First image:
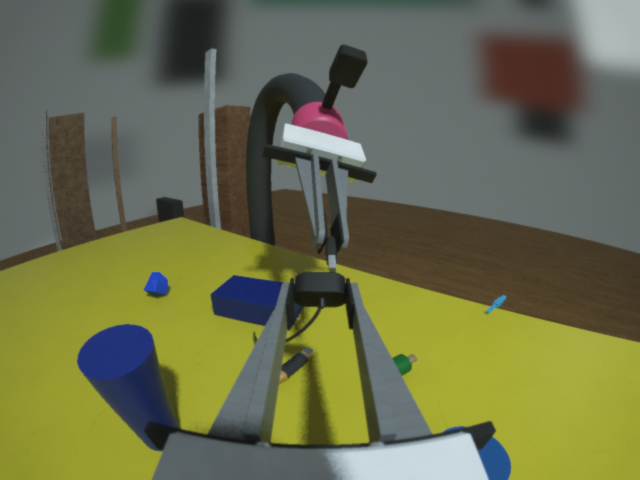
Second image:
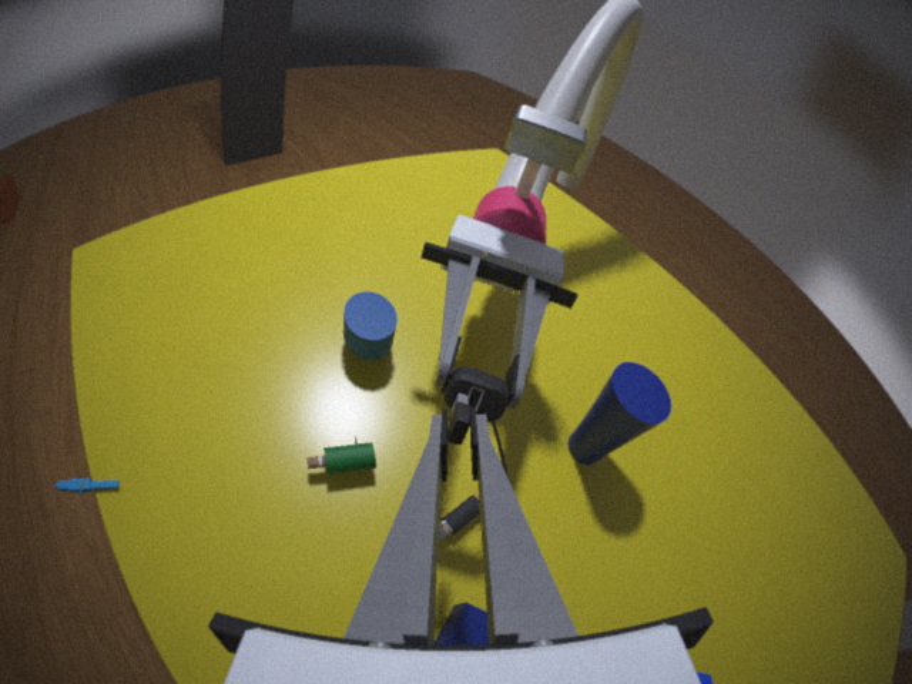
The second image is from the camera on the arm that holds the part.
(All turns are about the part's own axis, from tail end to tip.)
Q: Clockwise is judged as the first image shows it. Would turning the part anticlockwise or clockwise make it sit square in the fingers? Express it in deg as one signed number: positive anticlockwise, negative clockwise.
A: -20
